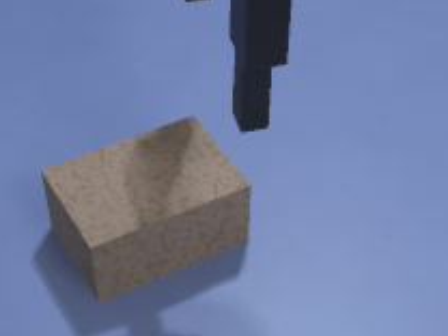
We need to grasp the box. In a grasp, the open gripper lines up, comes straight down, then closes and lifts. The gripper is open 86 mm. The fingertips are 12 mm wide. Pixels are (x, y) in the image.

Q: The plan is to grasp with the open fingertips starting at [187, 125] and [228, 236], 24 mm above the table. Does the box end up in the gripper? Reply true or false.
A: true
